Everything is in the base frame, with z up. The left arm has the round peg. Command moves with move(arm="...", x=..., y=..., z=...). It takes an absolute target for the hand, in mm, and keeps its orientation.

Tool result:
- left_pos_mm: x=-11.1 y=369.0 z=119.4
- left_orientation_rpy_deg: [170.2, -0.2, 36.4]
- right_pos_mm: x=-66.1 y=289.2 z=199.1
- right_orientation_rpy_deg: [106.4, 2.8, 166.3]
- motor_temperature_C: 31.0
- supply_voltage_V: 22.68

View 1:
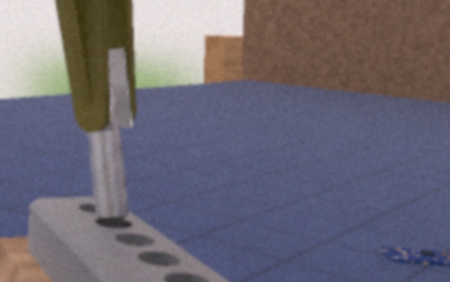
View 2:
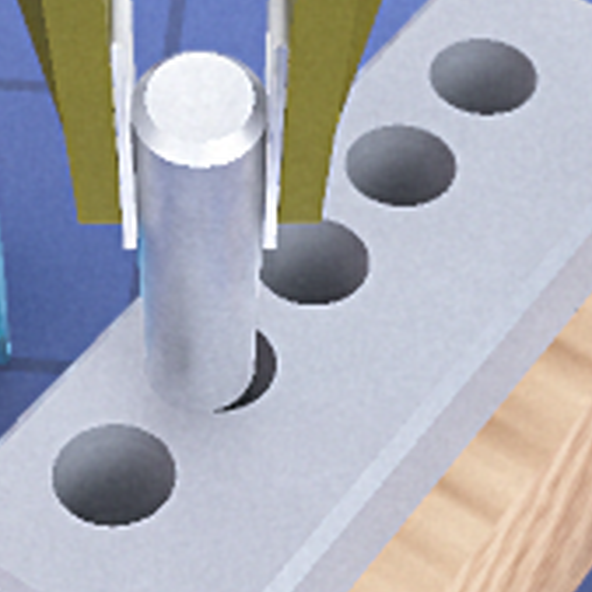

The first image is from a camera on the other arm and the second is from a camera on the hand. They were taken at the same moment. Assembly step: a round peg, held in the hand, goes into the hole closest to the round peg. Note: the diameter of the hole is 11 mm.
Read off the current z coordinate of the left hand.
119.4
